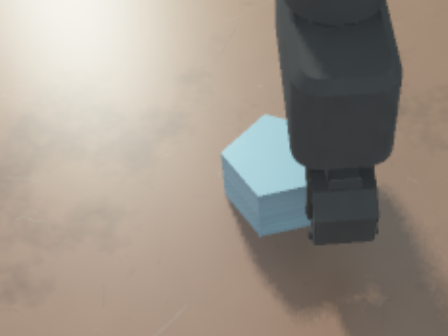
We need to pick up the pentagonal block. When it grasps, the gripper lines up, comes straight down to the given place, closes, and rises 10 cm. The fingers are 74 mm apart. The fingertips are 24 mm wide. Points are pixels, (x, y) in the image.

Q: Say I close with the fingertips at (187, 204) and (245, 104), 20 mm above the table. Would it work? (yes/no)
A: no
